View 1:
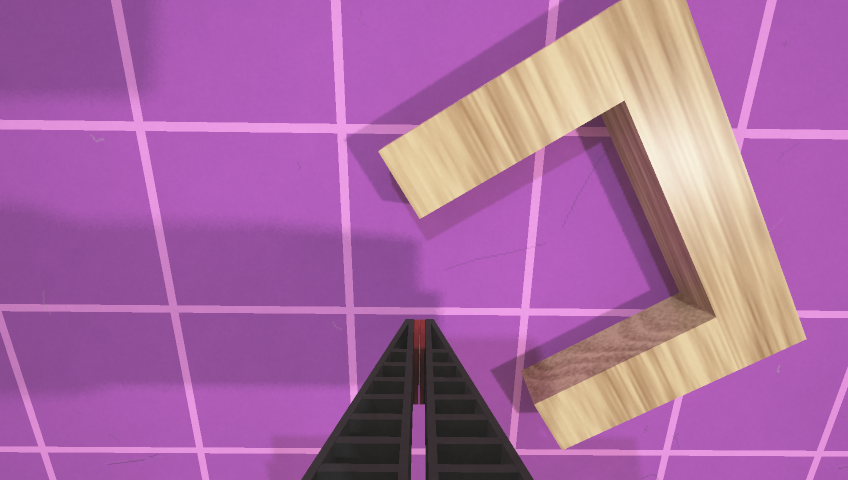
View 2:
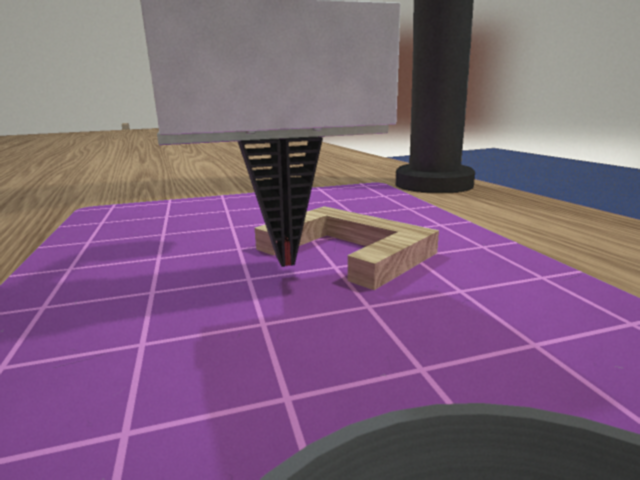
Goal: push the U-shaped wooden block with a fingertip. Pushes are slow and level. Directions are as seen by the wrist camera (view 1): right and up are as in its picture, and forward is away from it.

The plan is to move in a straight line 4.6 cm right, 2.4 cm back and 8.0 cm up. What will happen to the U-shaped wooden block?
It slides, and turns clockwise by about 35° (seen from above).
